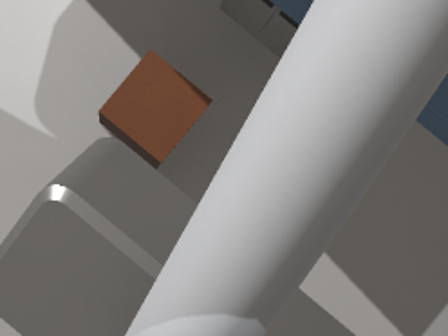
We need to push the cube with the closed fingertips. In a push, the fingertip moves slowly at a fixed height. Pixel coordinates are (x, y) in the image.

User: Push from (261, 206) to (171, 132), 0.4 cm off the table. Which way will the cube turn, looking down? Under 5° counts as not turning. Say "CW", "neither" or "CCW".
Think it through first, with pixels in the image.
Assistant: In the image, it goes mostly left.
The center of mass is at (153, 112). Projected to the push's height, it's at (152, 116).
The push's line passes through the center of mass.
Pushing left, through the center of mass, slides it with almost no turn.
Answer: neither
